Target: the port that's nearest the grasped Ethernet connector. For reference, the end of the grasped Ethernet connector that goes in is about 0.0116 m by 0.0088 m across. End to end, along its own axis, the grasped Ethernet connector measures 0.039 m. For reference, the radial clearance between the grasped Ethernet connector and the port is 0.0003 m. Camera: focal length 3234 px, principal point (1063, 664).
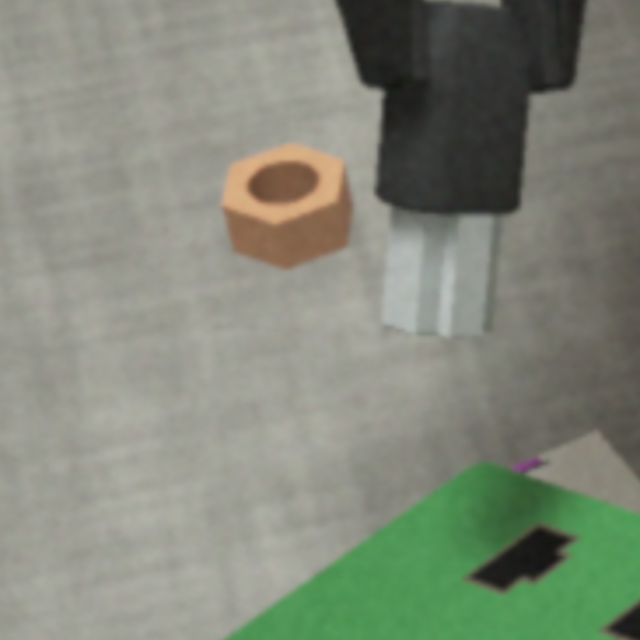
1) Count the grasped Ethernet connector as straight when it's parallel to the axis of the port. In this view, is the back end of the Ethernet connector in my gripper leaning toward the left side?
No
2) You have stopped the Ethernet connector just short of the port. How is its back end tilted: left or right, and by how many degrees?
Right, 25°
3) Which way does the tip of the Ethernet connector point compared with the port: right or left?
Left
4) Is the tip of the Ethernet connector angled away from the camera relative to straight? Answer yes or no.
no
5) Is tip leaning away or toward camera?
toward
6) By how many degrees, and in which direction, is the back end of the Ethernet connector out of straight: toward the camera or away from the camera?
15°, away from the camera
